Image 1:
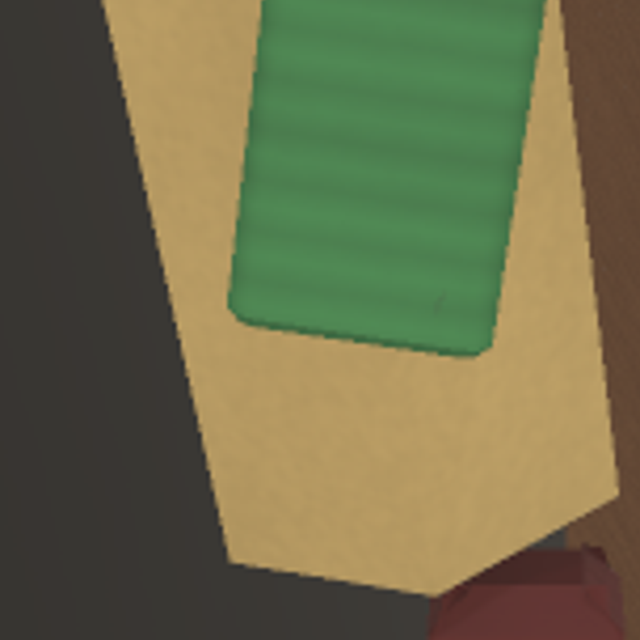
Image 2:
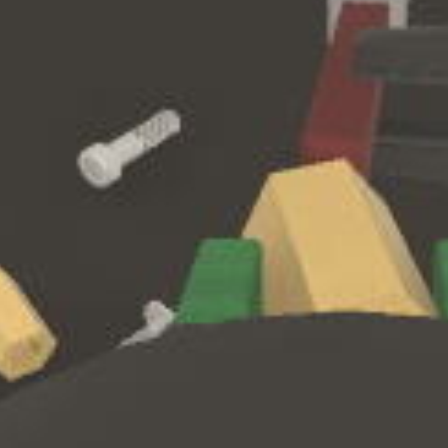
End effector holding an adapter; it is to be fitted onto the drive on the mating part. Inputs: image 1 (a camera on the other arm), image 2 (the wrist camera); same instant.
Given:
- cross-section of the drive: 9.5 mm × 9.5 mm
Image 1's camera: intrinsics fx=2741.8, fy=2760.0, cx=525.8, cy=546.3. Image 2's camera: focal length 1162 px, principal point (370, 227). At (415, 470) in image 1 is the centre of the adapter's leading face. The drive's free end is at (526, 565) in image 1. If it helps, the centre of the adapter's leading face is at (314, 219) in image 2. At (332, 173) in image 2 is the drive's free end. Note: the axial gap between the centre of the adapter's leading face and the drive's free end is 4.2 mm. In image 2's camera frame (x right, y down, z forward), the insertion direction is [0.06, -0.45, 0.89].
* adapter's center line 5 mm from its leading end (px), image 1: (400, 384)
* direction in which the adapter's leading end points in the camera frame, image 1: [0.12, 0.80, 0.59]
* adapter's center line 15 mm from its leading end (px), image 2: (337, 279)
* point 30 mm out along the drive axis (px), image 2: (310, 274)
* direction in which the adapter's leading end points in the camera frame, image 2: [-0.24, -0.55, 0.80]
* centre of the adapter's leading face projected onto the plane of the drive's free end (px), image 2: (317, 206)
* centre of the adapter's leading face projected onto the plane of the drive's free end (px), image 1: (416, 550)
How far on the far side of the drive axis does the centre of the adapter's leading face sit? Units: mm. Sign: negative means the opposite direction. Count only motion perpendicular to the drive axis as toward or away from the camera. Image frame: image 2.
6
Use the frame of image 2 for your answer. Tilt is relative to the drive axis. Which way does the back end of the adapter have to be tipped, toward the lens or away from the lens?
Toward the lens
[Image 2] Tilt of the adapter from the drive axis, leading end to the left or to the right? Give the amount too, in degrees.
18.8° left
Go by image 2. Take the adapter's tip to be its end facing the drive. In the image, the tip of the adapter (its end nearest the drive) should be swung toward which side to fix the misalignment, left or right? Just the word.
right
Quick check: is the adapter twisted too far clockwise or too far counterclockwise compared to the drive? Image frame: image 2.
counterclockwise
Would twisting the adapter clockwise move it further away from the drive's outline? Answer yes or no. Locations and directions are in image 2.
No
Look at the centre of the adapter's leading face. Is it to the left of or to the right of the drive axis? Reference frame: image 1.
left
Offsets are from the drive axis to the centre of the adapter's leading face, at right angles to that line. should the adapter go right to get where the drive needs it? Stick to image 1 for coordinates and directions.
yes
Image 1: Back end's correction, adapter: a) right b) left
a
